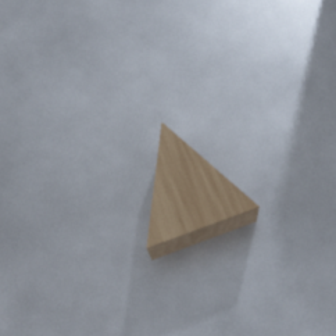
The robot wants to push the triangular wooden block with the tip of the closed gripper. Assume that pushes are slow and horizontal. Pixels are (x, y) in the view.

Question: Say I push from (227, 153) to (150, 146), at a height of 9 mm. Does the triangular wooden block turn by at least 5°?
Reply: Yes
